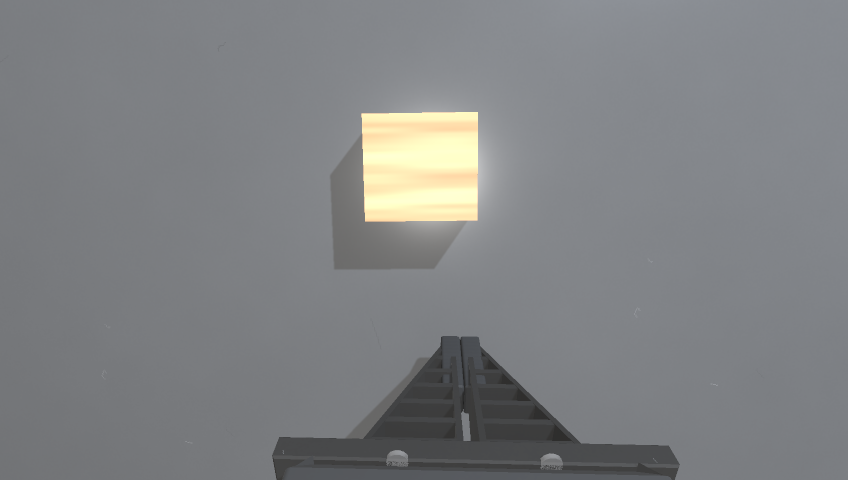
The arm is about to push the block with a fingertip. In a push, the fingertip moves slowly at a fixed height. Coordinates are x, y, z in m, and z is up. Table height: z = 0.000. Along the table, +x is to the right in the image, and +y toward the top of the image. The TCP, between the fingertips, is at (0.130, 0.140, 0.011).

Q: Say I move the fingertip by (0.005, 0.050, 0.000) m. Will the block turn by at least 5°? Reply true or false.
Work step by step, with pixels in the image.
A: The push goes from (459, 348) to (476, 202).
In the image, it goes mostly up.
The center of mass is at (421, 168).
The push's line passes right of the center of mass.
Pushing up, right of the center of mass, turns it counterclockwise.
Answer: true

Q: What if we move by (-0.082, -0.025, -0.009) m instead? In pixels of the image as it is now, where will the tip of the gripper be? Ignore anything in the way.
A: (240, 400)

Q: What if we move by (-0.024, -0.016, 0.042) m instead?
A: (376, 470)

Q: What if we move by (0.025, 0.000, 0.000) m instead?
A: (531, 349)

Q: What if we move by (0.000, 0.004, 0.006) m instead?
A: (460, 342)
